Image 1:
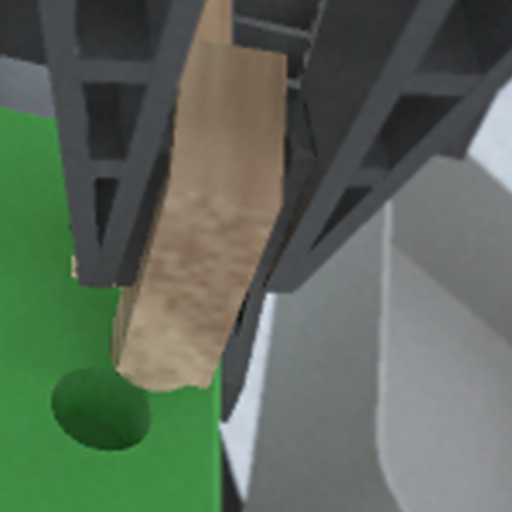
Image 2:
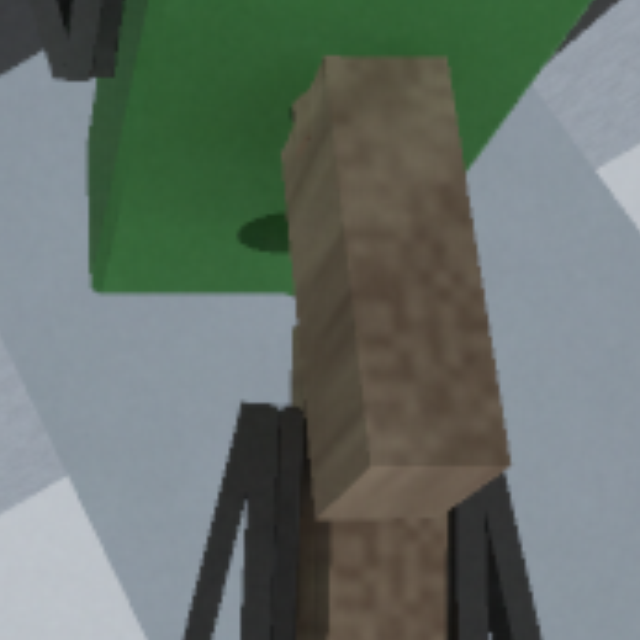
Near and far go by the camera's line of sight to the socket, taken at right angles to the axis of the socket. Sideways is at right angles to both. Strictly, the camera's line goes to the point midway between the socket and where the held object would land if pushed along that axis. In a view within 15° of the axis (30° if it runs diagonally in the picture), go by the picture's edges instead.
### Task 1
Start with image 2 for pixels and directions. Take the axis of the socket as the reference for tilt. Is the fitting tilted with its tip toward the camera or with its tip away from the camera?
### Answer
It's tilted 7.4° with its tip toward the camera.
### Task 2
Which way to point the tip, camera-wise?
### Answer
Away from the camera.
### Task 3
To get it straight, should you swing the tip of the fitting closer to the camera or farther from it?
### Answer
farther
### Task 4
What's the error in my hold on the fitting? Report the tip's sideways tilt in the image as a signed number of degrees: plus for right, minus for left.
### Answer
7.7°
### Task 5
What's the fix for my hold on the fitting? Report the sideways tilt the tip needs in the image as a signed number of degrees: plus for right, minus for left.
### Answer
-7.7°
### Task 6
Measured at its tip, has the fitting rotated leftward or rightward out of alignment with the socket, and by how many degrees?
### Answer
Rightward, 7.7°
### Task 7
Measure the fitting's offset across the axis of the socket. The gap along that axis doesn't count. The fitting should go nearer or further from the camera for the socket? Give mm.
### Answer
Further, 5.4 mm.
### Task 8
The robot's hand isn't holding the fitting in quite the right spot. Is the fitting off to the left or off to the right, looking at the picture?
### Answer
It's off to the right.
